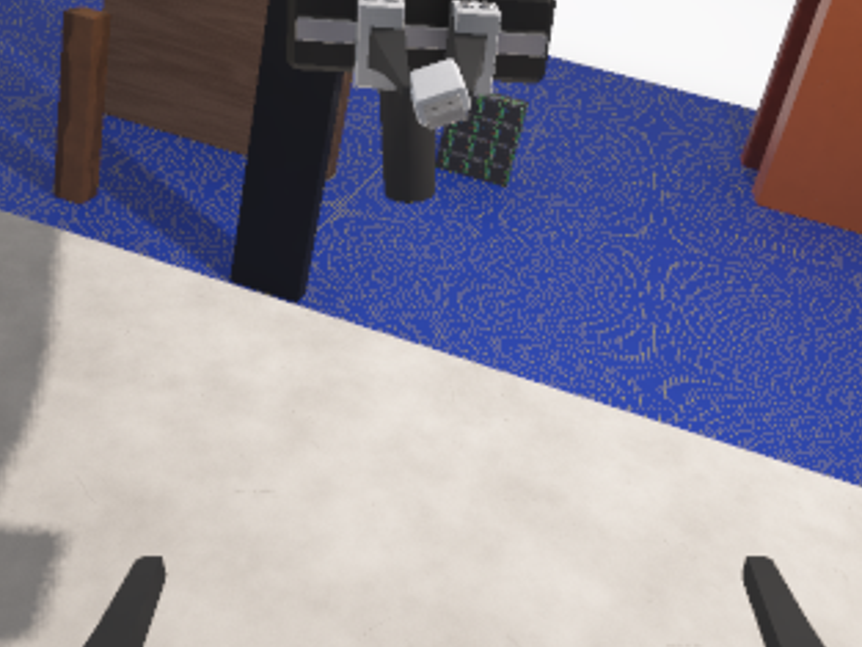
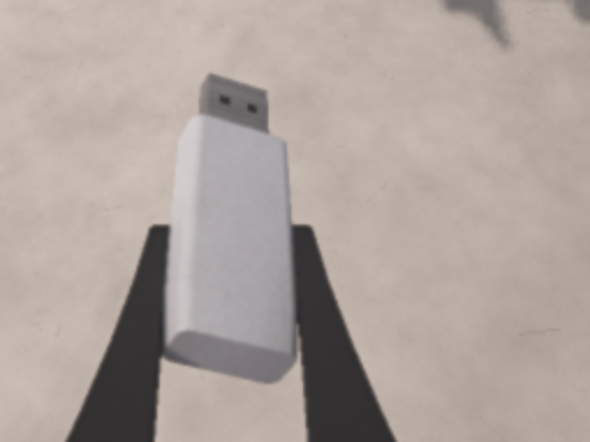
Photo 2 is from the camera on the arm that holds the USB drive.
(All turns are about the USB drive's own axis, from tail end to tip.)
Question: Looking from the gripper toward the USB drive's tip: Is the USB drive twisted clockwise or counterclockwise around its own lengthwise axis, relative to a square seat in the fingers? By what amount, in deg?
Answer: Clockwise, 23°
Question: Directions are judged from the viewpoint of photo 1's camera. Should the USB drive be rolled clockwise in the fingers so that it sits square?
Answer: Yes
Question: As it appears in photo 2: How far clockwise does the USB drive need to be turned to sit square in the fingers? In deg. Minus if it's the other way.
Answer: -23
